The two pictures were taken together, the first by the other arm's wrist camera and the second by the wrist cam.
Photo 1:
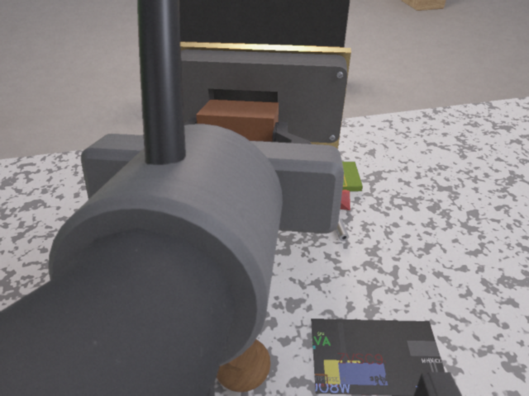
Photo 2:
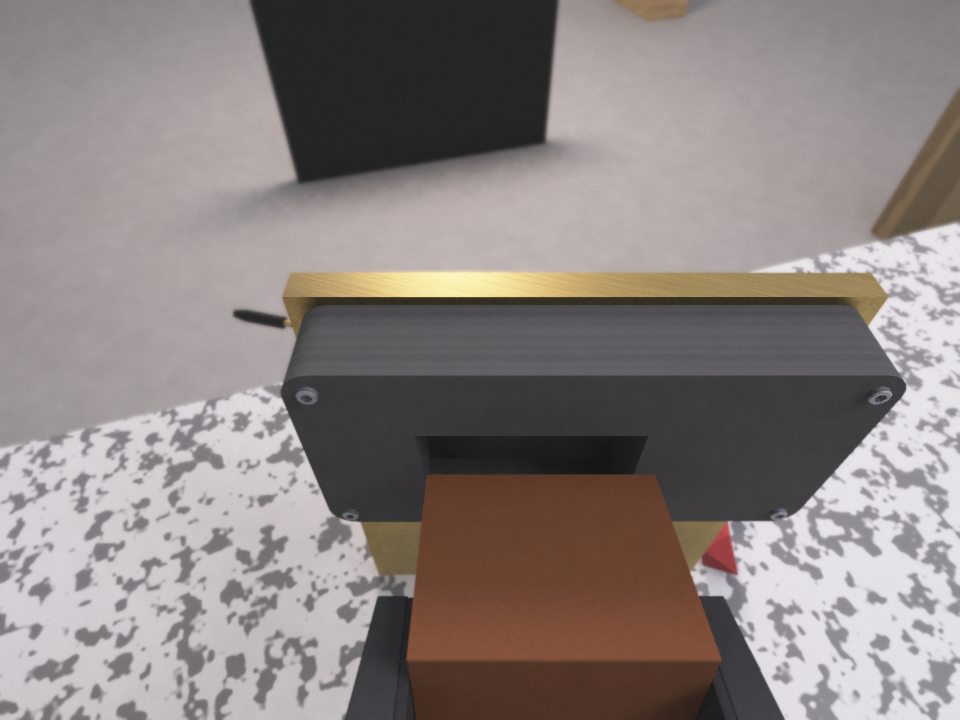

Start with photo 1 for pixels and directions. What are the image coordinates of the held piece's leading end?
(244, 124)
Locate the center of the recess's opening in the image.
(243, 112)
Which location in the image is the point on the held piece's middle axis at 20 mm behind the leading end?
(240, 132)
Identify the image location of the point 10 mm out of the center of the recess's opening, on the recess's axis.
(241, 118)
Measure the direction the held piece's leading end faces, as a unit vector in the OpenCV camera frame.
[0.10, -0.45, 0.89]
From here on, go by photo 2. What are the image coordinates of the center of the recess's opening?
(526, 477)
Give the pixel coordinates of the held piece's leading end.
(536, 526)
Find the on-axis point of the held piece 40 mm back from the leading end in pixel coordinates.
(555, 710)
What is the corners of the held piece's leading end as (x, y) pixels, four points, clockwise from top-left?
(426, 473), (654, 473), (631, 571), (433, 571)
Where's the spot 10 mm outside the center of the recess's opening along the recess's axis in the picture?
(529, 516)
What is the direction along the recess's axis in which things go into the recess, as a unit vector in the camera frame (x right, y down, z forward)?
[0.00, -0.74, 0.67]
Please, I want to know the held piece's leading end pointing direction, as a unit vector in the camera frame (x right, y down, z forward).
[0.00, -0.55, 0.83]
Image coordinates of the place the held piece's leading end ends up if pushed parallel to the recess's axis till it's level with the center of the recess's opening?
(533, 486)
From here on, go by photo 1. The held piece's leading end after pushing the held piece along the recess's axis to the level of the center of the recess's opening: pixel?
(246, 117)
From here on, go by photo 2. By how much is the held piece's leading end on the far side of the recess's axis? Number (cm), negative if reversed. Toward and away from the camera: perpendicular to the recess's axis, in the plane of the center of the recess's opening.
+0.43
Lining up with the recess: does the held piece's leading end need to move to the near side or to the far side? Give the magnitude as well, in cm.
near side, 0.43 cm
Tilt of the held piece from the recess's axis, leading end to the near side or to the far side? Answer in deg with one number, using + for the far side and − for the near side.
+14.3
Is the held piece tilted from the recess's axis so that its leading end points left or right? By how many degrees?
left, 1.4°
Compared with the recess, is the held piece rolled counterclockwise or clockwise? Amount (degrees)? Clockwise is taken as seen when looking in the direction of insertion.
0.0°
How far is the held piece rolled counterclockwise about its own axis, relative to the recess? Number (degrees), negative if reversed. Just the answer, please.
0.0
